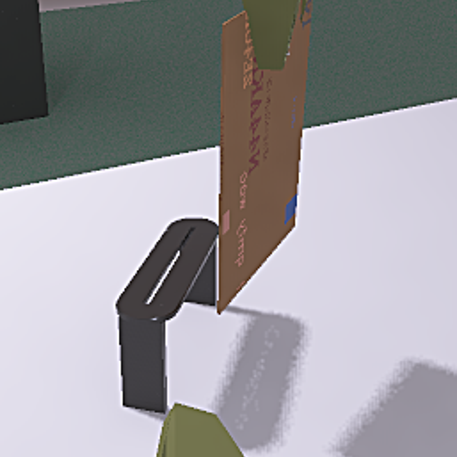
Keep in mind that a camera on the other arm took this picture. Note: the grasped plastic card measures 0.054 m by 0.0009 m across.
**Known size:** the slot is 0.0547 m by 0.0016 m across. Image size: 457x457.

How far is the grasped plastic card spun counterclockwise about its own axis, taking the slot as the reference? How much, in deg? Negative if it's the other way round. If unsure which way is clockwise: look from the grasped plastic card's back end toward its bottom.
-15

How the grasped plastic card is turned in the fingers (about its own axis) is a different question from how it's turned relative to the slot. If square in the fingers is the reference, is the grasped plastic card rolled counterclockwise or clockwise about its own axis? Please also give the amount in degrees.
15° clockwise

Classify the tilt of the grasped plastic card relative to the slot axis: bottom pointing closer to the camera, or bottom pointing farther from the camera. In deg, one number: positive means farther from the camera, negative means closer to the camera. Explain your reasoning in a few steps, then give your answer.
If it were straight, the grasped plastic card would be seen about 62° from end-on
It's seen about 54° from end-on
Its back end leans 62 - 54 = 8° closer to the camera, so its bottom points farther from the camera
=> 8

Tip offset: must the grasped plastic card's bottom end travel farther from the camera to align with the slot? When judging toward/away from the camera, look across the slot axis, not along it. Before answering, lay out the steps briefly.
Bottom at x=259, y=267, slot at x=172, y=261
Gap along the axis ≈ 4.1 mm
Pushed straight in, it lands at x=258, y=278
Its miss has a component of 16.6 px closer to the camera
Scale that way ≈ 1.48 px/mm
Offset = 16.6 / 1.48 = 11.2 mm
=> yes

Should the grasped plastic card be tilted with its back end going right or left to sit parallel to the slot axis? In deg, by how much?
1° left

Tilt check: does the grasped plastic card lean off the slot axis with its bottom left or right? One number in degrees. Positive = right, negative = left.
-1

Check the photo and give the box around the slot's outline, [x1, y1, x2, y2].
[144, 227, 194, 301]

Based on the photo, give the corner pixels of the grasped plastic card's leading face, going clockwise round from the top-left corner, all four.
x=290, y=228, x=293, y=228, x=222, y=312, x=219, y=311

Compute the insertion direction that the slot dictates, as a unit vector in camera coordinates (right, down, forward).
[0.04, 0.92, 0.40]

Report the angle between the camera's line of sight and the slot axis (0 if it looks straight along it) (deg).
62

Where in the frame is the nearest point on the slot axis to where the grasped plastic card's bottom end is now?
x=171, y=250
